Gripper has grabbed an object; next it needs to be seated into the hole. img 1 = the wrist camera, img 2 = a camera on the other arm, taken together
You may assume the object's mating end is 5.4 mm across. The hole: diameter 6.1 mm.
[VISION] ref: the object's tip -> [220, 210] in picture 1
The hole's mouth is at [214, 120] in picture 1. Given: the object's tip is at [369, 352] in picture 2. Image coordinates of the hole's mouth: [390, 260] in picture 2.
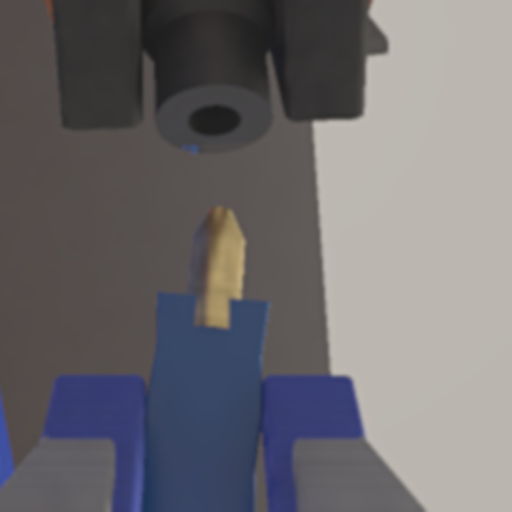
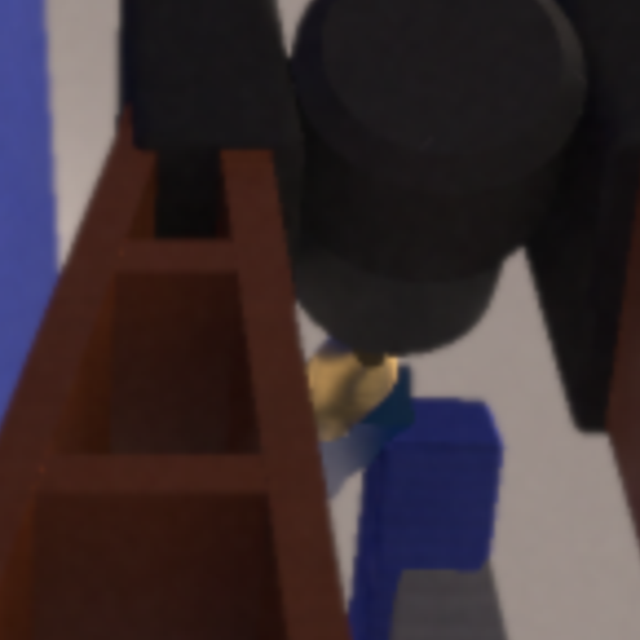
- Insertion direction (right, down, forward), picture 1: [-0.05, -0.77, 0.64]
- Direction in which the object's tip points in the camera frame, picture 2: [0.12, -0.38, -0.92]
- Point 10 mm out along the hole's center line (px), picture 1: [219, 197]

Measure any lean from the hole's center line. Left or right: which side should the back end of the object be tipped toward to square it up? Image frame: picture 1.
Right
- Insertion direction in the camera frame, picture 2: [-0.01, -0.54, -0.84]

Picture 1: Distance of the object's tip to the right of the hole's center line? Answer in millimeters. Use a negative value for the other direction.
0.0
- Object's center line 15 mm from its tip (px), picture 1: [208, 354]

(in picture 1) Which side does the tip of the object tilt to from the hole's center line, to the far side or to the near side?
Near side

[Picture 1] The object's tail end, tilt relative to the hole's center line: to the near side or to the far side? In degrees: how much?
10 degrees to the far side
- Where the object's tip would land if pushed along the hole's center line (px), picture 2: [391, 265]
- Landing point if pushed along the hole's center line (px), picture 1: [214, 119]
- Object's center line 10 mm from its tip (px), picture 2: [332, 392]
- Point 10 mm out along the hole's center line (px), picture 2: [372, 334]

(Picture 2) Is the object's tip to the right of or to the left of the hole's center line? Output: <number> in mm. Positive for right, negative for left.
0.1
